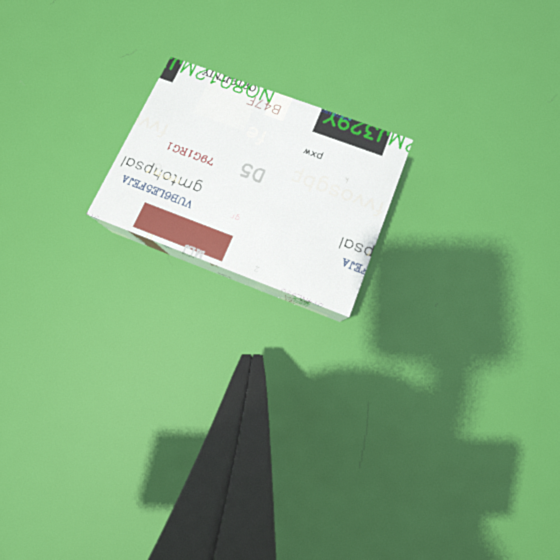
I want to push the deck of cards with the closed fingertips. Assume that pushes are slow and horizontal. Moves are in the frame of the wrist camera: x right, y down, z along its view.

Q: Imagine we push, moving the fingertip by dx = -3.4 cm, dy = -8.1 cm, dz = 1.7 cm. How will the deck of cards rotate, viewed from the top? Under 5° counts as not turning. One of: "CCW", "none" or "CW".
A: CW

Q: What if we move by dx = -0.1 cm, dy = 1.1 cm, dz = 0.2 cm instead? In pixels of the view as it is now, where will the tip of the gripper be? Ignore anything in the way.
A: (251, 396)

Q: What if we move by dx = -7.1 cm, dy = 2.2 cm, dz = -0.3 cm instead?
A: (33, 436)
